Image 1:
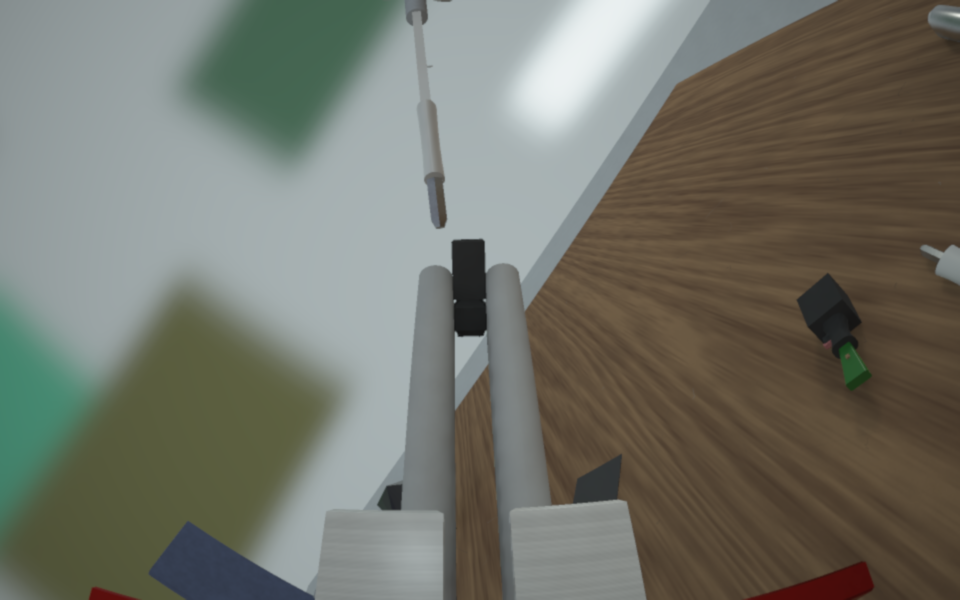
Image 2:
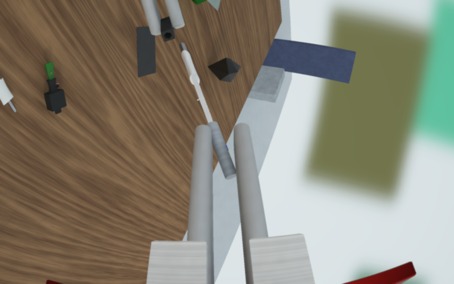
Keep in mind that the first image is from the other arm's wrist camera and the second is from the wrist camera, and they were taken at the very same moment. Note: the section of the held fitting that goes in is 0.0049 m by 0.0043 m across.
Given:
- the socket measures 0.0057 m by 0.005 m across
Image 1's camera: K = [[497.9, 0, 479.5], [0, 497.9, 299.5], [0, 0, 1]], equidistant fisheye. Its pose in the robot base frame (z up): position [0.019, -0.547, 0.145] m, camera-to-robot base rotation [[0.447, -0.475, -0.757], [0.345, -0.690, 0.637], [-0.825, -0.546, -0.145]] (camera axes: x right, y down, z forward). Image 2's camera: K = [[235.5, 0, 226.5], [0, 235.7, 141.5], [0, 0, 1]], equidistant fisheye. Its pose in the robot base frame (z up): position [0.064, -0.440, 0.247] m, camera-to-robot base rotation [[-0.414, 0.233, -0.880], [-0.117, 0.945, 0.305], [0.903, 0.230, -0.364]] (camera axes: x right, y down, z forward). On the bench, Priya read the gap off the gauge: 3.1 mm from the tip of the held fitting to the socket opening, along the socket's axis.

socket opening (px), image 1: (468, 239)
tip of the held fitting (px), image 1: (440, 227)
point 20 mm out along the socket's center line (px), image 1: (465, 159)
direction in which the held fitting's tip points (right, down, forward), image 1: [0.13, 0.99, -0.08]
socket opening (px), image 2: (167, 35)
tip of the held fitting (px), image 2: (181, 43)
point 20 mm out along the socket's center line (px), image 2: (169, 50)
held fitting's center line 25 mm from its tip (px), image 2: (190, 68)
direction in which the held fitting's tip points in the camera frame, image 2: [-0.35, -0.88, 0.33]
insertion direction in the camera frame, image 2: [-0.22, -0.81, 0.54]
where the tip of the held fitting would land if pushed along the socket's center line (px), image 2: (181, 41)
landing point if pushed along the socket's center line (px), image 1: (440, 239)

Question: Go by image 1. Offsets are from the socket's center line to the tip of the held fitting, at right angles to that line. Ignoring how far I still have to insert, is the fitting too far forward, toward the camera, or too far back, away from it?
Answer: It's too far back.

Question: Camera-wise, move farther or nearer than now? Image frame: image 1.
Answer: Nearer

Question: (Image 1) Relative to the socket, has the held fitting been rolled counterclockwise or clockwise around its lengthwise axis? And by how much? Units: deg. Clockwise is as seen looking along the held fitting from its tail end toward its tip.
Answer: 2° counterclockwise

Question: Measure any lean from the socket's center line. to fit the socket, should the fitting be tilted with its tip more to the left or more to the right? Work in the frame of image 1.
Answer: left

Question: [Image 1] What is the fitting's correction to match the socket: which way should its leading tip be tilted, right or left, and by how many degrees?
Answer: Left, 5 degrees

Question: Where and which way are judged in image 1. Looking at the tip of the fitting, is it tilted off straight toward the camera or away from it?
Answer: Toward

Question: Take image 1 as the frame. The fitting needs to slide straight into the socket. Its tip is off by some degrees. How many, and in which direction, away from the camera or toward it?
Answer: 13 degrees, toward the camera.
